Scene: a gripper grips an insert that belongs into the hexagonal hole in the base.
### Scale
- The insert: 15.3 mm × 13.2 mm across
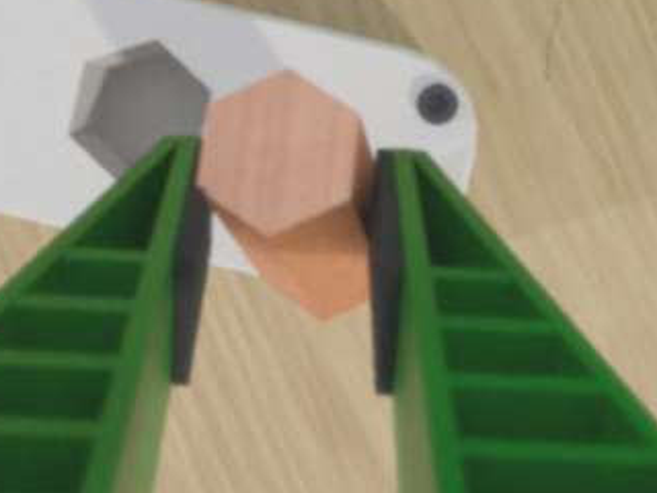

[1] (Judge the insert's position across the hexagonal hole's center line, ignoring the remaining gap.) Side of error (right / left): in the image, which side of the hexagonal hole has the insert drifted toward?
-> Right
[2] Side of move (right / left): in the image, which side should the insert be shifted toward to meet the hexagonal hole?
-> Left
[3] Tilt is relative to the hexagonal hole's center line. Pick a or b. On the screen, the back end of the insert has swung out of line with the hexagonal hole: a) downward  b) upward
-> b
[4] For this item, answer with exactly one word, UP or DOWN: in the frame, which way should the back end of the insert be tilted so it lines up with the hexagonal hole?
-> DOWN
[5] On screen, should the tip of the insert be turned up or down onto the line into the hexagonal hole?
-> up
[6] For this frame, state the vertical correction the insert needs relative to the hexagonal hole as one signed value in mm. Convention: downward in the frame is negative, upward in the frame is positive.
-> +15 mm
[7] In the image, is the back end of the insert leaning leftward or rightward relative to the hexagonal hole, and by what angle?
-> Leftward, 3.6°
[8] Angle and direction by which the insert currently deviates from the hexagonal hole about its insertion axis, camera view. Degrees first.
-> 9.1° counterclockwise
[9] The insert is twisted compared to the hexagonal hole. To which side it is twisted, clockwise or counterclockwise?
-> Counterclockwise
